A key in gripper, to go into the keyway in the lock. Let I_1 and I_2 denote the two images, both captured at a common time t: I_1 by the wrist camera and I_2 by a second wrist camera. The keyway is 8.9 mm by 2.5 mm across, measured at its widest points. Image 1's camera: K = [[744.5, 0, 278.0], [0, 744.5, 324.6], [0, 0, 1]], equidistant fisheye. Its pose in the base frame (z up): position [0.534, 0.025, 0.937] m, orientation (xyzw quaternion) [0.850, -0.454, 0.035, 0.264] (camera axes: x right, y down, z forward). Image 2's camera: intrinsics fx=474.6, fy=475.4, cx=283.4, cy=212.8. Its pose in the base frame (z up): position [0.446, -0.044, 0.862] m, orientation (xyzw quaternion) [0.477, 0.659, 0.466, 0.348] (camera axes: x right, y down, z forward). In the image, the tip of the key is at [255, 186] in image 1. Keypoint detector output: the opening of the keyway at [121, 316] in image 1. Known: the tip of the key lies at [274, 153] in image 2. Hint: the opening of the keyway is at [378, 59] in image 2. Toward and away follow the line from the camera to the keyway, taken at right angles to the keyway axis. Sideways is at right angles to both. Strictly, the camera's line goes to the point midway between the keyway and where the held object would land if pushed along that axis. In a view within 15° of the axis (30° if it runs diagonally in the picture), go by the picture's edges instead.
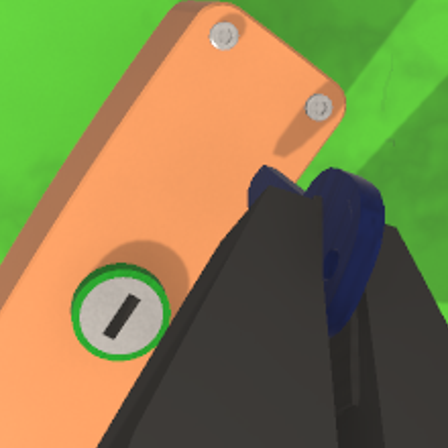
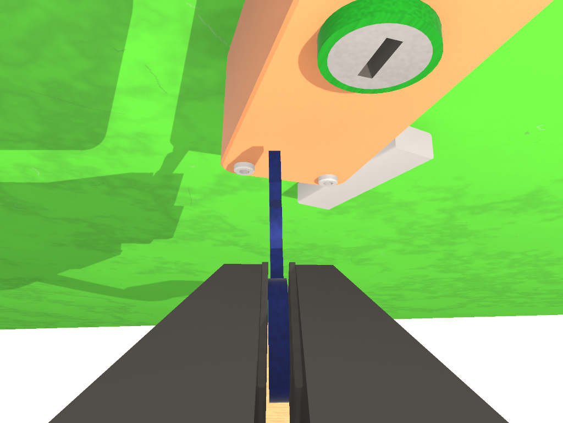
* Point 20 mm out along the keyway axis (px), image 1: [136, 371]
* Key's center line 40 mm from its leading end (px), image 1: [337, 263]
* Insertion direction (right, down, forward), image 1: [-0.30, -0.42, 0.86]
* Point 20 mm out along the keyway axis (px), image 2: [386, 191]
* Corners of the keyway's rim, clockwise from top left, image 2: [386, 37], [403, 41], [372, 78], [357, 75]
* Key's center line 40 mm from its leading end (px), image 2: [278, 366]
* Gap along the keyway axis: 1.1 mm
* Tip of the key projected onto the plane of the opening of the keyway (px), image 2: [274, 148]
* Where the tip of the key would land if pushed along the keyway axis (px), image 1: [254, 184]

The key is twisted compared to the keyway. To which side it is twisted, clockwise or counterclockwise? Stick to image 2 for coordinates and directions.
Counterclockwise

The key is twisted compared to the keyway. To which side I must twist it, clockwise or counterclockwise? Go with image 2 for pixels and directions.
Clockwise

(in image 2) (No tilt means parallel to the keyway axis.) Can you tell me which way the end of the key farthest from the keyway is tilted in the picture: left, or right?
Right

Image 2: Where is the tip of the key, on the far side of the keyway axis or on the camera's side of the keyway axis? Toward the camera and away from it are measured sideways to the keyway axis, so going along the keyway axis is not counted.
Far side
